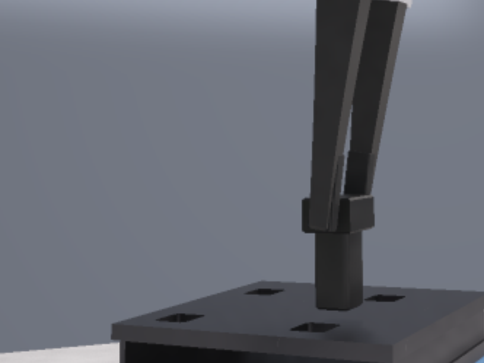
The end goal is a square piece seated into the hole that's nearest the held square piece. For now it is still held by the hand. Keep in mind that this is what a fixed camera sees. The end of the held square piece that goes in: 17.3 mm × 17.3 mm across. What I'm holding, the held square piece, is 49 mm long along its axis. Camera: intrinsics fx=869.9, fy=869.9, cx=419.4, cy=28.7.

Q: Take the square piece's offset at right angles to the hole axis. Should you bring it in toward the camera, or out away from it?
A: In toward the camera
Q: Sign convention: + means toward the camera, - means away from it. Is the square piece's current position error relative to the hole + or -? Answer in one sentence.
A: The error is -.
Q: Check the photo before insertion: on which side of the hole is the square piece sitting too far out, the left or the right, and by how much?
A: The right, 10.8 mm
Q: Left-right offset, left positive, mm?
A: -10.8 mm
